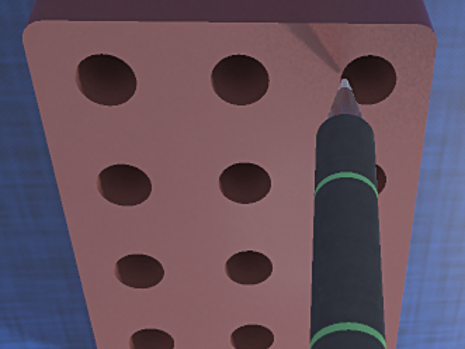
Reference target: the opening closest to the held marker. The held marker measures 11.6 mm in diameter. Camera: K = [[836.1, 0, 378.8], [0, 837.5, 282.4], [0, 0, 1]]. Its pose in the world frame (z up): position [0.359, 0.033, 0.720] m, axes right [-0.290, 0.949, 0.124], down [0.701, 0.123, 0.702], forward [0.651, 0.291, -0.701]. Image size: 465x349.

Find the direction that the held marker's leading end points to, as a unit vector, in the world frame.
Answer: [-0.02, 0.09, -1.00]
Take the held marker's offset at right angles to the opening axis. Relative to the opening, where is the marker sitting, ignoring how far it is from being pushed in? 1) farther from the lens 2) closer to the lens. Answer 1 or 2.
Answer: 2
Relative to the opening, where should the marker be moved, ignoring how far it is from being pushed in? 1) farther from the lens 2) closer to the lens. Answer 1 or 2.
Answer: 1
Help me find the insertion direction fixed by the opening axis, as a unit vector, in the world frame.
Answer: [0.00, 0.00, -1.00]
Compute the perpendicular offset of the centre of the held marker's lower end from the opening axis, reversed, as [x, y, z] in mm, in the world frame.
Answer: [-0.6, 5.4, 0.0]
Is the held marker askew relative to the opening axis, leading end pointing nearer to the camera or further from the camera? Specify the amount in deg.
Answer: Further, 1°
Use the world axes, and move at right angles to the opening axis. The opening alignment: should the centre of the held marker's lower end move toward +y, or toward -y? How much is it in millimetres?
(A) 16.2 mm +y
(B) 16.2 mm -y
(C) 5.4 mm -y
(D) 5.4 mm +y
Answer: D
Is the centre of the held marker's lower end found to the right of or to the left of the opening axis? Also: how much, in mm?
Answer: Left, 5.1 mm
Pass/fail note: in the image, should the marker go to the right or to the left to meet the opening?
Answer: To the right
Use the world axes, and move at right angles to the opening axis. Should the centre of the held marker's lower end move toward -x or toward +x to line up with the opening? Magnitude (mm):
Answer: -x, 0.6 mm
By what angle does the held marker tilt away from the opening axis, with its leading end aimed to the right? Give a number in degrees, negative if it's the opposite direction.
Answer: 5
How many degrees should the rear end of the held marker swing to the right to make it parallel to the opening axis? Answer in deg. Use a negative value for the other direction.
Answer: 5
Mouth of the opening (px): [368, 80]
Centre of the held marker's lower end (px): [344, 80]
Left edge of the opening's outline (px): [340, 86]
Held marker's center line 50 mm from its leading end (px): [346, 234]
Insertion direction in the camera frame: [-0.12, -0.70, 0.70]
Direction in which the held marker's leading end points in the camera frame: [-0.04, -0.70, 0.71]
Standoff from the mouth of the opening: 1.1 mm
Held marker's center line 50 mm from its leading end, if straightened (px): [371, 233]
